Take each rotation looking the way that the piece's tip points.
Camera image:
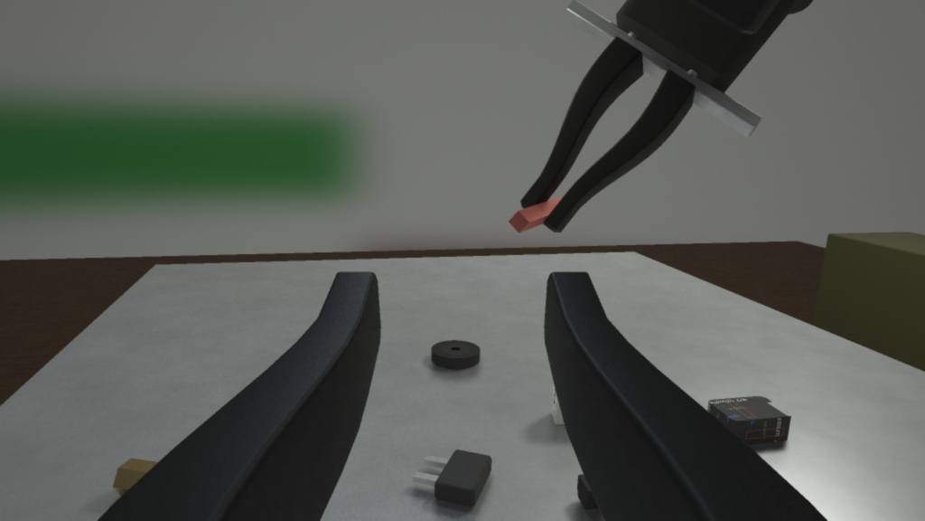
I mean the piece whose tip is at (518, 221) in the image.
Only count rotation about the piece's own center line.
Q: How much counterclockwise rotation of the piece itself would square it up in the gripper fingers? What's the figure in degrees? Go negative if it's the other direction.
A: -10
